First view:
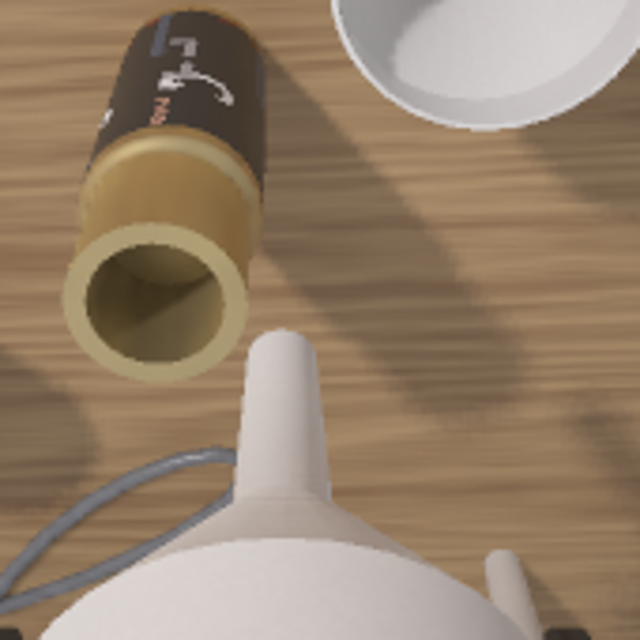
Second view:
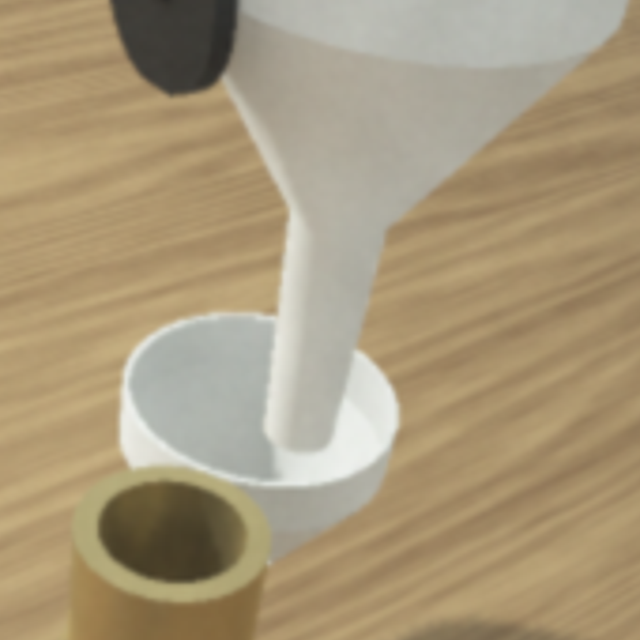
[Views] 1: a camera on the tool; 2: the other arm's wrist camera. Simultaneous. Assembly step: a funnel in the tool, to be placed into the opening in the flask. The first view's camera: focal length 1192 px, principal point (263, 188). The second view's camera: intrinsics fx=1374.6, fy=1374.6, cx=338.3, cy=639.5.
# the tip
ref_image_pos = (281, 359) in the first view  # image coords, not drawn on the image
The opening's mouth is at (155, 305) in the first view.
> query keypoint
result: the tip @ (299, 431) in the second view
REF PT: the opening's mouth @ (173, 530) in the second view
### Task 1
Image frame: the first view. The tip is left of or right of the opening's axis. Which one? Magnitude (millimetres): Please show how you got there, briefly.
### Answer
Tip at (281, 359), opening at (155, 305)
Gap along the axis ≈ 10.7 mm
Pushed straight in, it lands at (281, 314)
Its miss has a component of 126.3 px right
Scale that way ≈ 7.47 px/mm
Offset = 126.3 / 7.47 = 16.9 mm
Final answer: 16.9 mm right
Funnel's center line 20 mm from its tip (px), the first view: (282, 460)
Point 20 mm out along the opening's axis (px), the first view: (140, 393)
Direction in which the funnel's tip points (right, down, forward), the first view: [0.01, -0.43, 0.90]
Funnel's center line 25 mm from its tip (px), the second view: (331, 256)
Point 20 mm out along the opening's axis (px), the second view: (188, 402)
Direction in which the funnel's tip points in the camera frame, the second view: [-0.17, 0.67, 0.72]
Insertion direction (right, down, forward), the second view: [-0.17, 0.67, 0.72]
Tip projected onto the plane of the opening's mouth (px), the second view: (286, 495)
